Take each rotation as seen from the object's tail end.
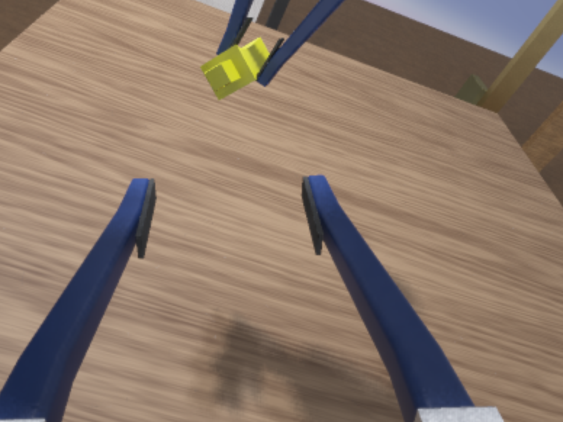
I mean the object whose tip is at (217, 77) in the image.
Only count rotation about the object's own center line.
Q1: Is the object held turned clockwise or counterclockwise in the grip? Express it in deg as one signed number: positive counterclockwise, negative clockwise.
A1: +29
